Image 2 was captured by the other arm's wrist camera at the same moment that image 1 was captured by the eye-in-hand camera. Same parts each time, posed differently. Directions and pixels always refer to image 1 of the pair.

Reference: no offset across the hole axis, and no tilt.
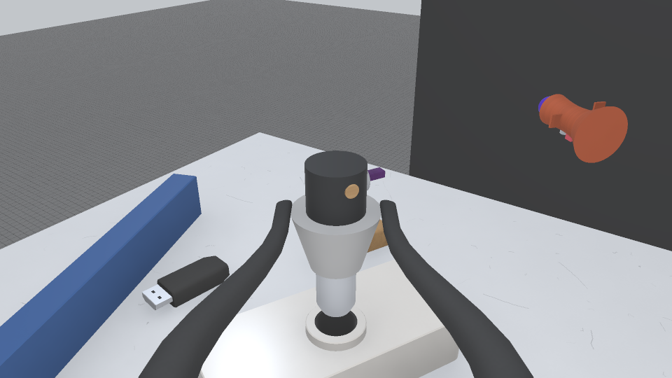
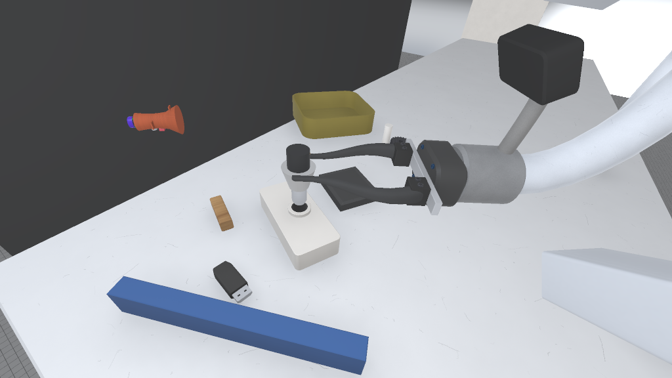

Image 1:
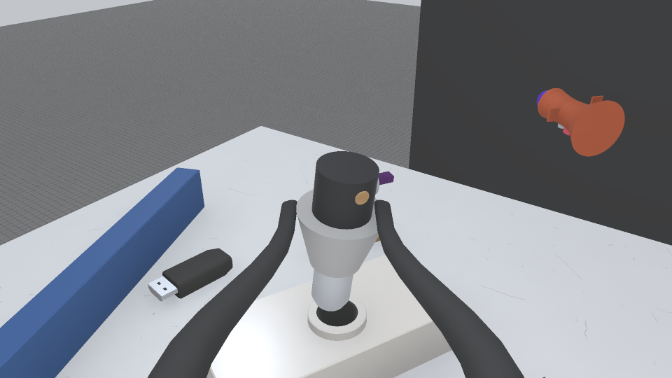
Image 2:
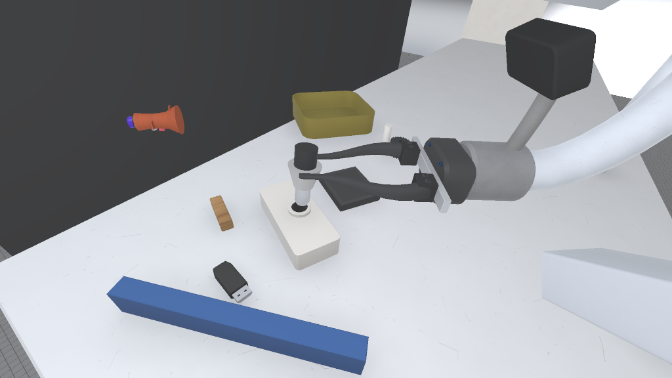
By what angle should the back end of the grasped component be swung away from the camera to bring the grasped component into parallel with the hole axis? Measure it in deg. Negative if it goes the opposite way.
4
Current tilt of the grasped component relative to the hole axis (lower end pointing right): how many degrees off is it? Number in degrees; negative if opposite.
-6
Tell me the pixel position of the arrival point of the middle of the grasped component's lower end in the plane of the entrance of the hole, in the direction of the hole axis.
(329, 316)

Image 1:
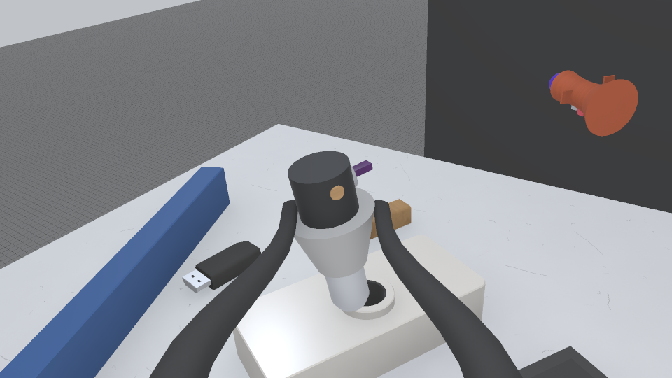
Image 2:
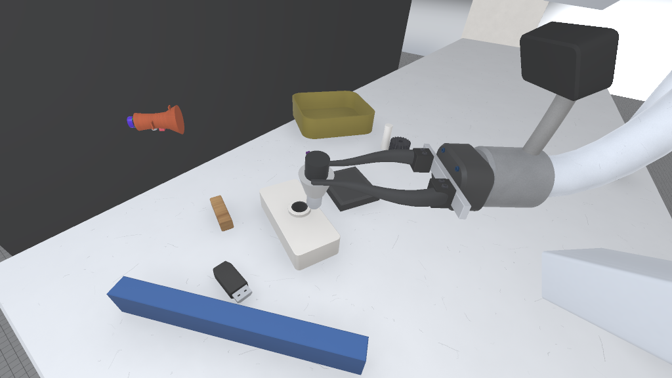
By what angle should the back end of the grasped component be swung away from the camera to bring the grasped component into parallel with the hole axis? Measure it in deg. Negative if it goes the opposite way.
3
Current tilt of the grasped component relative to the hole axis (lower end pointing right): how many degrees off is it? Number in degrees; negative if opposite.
8
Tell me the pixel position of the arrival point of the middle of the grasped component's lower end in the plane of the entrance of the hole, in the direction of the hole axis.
(352, 318)

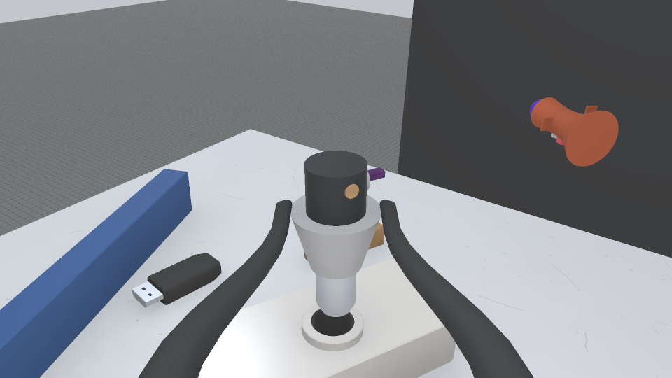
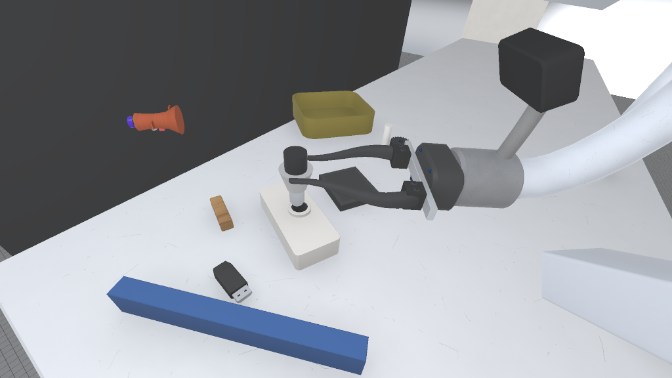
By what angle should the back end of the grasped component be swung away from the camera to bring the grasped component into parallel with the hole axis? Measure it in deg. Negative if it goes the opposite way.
0
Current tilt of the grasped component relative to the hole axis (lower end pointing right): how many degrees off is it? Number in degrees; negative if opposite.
2
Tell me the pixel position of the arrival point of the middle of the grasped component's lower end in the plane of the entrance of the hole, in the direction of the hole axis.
(335, 316)
